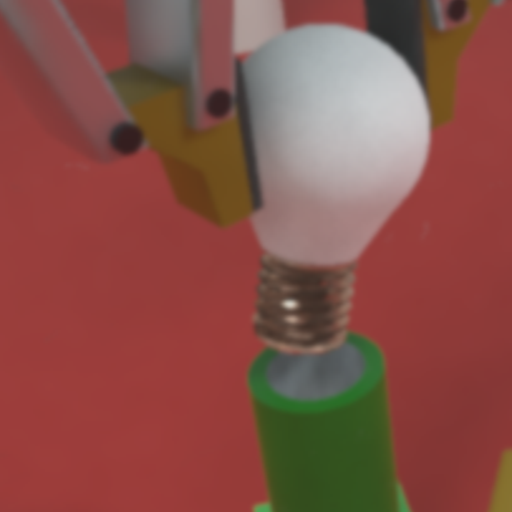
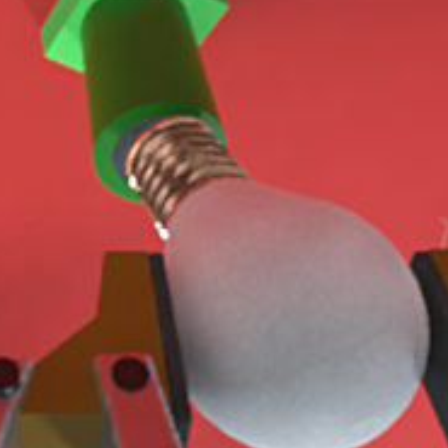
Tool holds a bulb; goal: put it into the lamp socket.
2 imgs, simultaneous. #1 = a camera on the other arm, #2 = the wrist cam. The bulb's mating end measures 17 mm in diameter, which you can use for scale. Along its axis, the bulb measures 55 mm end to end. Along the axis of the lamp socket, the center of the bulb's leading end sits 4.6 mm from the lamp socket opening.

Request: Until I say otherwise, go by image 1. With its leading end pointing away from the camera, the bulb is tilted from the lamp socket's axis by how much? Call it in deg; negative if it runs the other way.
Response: -10
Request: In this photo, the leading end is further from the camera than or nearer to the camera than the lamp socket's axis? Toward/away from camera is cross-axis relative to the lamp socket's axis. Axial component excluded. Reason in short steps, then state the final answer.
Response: Image 1: leading end at (298, 336), lamp socket at (316, 368)
Image 2: leading end at (168, 153), lamp socket at (159, 155)
Let g be the gap along the axis, d the offset away from image 1's camera, and s the offset to the right in image 1
s ≈ -2.2 mm
In image 1 it looks 6.1 mm out along the axis: 0.8 g + 0.6 d = 6.1
In image 2 it looks -0.2 mm out along the axis: 0.67 g - 0.51 d + 0.55 s = -0.2
Solving: g = 4.6 mm, d = 4.0 mm
Answer: further
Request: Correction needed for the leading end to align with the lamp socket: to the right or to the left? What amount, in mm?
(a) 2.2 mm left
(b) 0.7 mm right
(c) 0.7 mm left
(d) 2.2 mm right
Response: d
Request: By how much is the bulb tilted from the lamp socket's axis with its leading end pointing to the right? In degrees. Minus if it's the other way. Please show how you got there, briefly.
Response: Leading end at (298, 336)
50 mm back along its center line: (334, 58)
If it were straight, that would be at (259, 74)
The difference has a component of 77.6 px to the right
At about 6.31 px/mm, that's 77.6 / 6.31 = 12.3 mm
Its tail end leans asin(12.3 / 50) = 14° that way, so its leading end points to the left
Answer: -14
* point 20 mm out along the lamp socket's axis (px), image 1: (302, 273)
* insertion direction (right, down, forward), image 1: [0.04, 0.85, 0.52]
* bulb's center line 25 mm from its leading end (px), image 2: (241, 255)
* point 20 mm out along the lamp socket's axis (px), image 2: (176, 236)
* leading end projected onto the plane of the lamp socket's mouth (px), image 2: (164, 136)
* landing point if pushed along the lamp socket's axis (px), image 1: (301, 357)
